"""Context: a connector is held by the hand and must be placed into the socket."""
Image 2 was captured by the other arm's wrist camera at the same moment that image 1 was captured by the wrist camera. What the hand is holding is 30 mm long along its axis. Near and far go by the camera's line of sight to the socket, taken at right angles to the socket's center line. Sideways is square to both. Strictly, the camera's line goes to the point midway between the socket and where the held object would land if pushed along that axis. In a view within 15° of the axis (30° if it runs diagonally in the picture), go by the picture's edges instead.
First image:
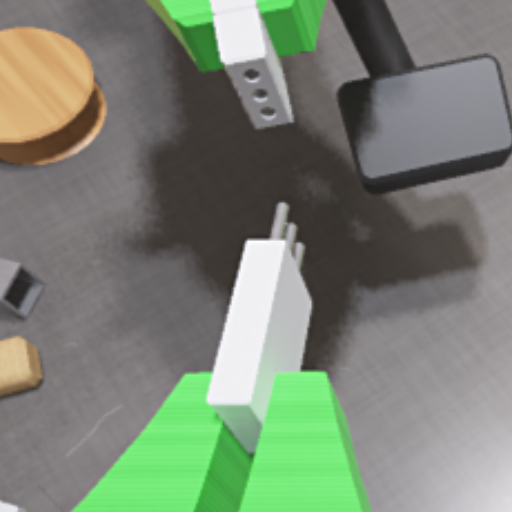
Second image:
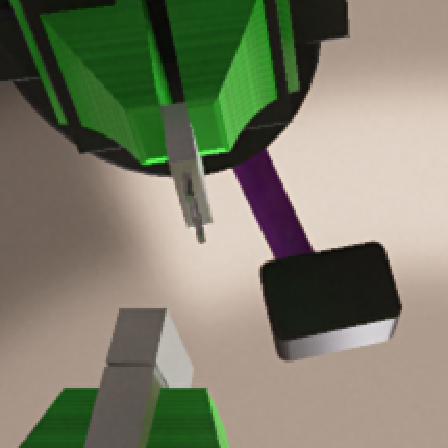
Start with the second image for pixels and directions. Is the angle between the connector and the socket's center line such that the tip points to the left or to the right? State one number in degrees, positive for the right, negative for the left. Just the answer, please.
10

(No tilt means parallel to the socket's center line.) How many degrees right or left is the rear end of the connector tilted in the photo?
10° left.

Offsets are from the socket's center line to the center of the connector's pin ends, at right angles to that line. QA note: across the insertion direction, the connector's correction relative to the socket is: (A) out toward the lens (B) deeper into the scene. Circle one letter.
A

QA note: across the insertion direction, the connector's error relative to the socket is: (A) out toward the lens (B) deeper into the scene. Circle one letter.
B

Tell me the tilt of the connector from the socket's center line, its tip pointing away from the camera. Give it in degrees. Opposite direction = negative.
-16

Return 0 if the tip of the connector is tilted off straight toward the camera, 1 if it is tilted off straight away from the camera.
0
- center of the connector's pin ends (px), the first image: [291, 227]
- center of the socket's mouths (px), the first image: [260, 95]
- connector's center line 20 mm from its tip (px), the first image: [264, 352]
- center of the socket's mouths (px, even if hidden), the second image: [159, 338]
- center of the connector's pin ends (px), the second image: [196, 220]
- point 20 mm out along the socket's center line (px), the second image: [181, 231]
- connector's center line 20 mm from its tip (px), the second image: [186, 160]
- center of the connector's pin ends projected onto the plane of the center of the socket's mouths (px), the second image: [171, 347]
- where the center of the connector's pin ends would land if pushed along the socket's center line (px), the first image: [262, 82]
